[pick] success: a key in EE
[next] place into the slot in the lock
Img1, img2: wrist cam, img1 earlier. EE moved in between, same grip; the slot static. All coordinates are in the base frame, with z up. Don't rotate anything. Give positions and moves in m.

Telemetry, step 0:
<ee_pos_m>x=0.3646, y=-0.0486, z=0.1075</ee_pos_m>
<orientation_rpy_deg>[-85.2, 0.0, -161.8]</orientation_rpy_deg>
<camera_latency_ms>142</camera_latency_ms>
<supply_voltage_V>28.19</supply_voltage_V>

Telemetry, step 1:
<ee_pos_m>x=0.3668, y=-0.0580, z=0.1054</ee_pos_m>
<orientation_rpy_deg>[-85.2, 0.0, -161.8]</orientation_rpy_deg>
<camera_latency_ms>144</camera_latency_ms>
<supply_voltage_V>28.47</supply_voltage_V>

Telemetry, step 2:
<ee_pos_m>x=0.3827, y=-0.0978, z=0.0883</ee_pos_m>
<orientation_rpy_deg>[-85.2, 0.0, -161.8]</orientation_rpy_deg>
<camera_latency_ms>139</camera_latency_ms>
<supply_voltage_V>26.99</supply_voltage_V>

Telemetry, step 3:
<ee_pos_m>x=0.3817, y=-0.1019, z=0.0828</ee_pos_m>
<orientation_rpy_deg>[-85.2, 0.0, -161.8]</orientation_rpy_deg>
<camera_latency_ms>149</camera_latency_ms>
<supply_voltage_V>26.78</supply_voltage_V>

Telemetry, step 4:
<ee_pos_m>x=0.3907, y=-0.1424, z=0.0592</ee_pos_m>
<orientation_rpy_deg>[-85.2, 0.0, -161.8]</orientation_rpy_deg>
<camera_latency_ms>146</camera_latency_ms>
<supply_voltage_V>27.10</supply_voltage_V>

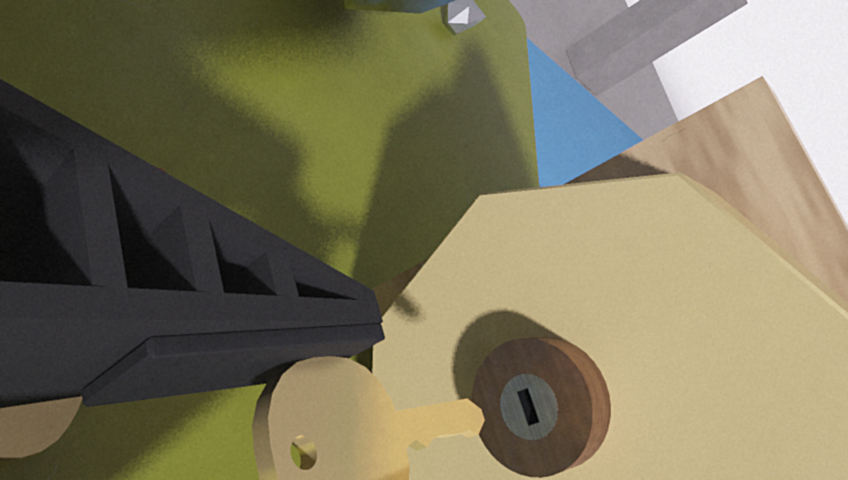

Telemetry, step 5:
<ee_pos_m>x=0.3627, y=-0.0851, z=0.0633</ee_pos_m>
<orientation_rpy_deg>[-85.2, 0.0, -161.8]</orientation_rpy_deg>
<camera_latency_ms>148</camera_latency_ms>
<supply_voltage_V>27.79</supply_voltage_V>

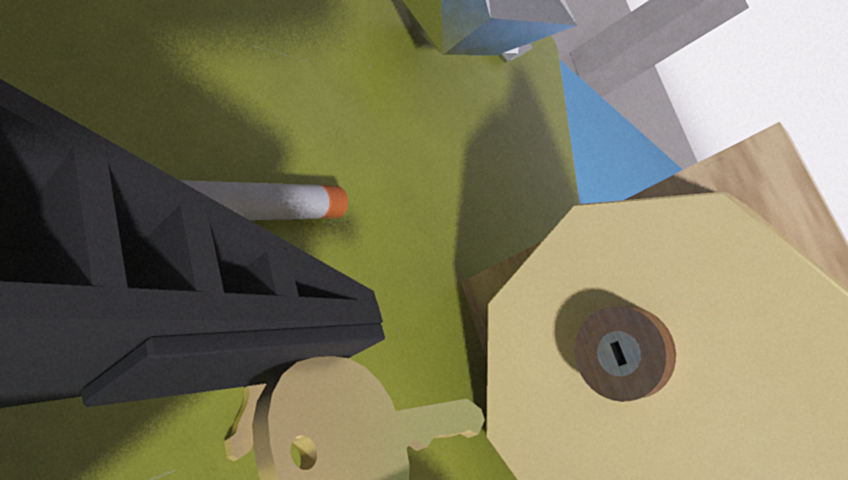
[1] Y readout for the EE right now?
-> -0.0851 m
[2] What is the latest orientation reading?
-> [-85.2, 0.0, -161.8]
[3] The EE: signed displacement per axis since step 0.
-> x=-0.0019, y=-0.0365, z=-0.0442
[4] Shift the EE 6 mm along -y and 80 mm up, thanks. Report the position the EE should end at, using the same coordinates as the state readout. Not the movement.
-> x=0.3627, y=-0.0911, z=0.1433
